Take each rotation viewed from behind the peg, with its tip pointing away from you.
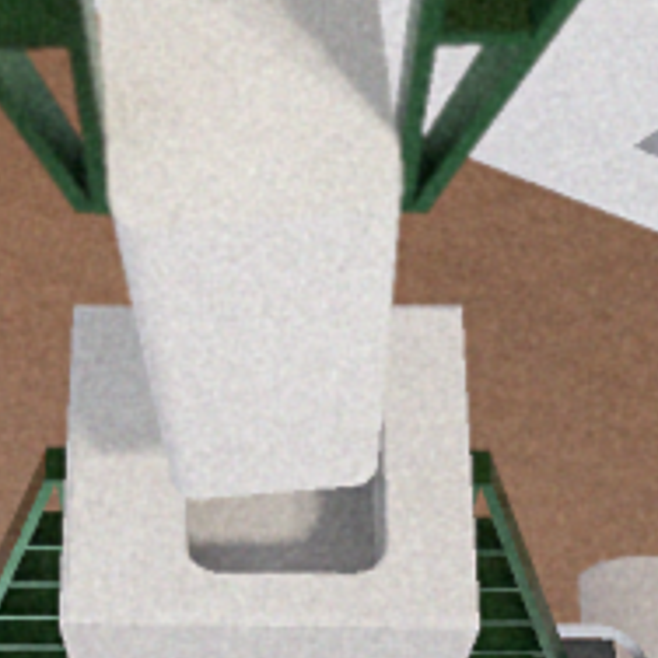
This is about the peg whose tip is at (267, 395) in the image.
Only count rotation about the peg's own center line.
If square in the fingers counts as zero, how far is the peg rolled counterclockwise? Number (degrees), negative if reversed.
5
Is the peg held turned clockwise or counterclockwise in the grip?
counterclockwise
